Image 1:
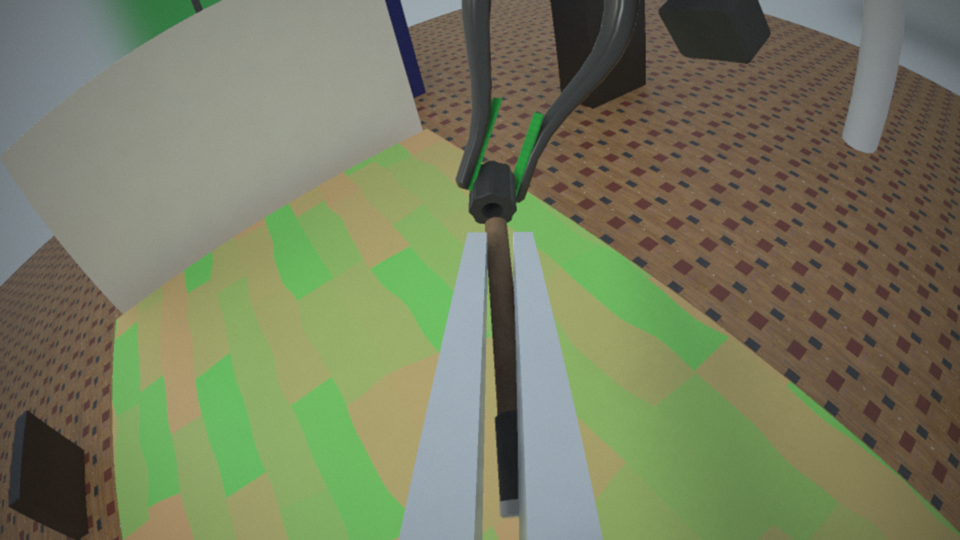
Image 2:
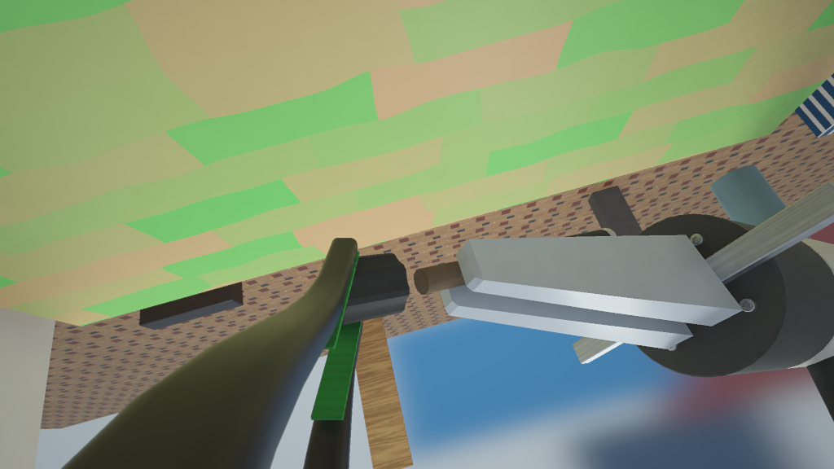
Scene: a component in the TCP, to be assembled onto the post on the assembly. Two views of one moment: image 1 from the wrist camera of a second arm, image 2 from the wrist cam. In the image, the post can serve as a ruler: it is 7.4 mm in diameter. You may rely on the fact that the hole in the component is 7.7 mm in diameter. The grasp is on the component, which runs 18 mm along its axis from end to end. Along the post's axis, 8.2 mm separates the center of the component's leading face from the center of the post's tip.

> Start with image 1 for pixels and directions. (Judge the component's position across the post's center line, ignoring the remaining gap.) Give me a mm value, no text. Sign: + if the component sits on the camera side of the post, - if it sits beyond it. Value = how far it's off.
-1.7
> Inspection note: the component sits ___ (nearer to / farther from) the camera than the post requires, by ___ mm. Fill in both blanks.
Farther from, 1.7 mm
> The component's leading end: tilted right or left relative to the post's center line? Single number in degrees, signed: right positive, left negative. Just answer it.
-4
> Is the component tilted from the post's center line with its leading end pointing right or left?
left
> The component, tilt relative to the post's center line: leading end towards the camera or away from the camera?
towards
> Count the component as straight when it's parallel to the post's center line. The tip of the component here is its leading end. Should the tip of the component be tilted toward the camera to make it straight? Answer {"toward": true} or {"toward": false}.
{"toward": false}
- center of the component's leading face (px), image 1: (492, 210)
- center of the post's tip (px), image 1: (496, 224)
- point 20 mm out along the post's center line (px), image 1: (492, 184)
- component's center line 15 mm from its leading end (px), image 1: (492, 182)
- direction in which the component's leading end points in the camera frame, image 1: [-0.01, 0.80, -0.60]
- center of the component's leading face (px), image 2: (392, 283)
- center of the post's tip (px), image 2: (421, 281)
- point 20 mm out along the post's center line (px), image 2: (356, 296)
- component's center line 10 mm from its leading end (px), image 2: (359, 288)
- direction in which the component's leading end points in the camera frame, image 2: [0.81, -0.07, 0.58]
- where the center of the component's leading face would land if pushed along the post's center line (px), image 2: (417, 277)
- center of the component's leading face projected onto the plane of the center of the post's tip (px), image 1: (494, 228)
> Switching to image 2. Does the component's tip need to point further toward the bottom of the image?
No
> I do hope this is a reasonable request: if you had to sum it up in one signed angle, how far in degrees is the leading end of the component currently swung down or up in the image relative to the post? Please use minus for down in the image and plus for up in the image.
-3°
